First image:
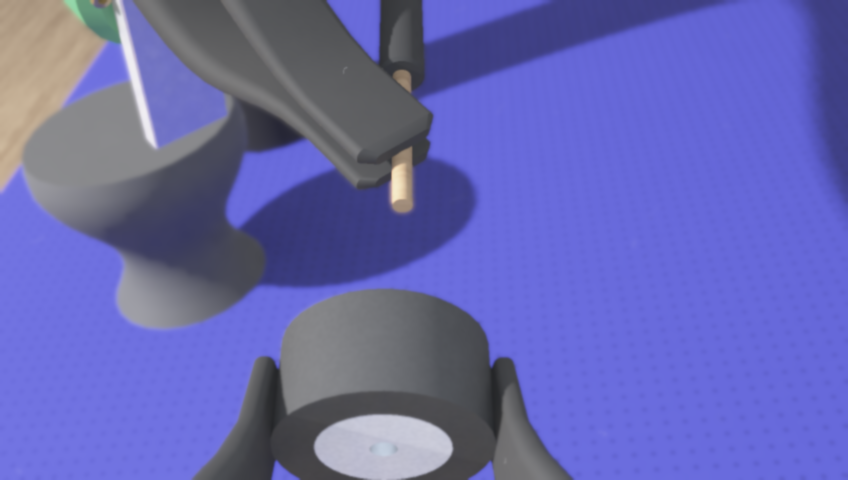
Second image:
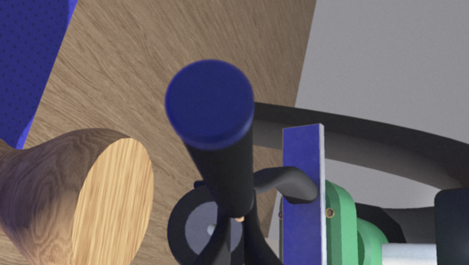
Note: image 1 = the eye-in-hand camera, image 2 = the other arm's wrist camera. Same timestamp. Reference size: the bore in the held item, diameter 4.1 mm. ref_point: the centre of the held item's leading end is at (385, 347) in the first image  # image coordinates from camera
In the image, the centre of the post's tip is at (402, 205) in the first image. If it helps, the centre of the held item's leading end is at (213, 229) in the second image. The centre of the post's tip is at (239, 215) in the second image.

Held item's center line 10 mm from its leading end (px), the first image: (384, 403)
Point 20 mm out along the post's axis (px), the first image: (402, 305)
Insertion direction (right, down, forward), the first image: [-0.02, -0.77, 0.63]
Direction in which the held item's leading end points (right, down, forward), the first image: [-0.01, -0.76, 0.65]
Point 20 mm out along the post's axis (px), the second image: (241, 222)
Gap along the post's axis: 21 mm
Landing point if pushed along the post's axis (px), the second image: (207, 223)
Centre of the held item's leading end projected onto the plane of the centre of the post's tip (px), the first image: (386, 242)
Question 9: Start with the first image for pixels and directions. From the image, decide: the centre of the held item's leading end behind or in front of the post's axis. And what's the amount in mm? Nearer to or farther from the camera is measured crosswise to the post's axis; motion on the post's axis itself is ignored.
10 mm behind
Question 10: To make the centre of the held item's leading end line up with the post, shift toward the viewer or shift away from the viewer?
Toward
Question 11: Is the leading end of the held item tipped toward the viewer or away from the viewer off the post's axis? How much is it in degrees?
1 degree away
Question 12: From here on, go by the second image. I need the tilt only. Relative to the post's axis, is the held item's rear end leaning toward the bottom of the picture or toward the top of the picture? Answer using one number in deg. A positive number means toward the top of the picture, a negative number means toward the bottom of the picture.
-1
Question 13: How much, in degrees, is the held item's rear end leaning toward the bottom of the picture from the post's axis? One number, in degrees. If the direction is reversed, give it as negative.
1
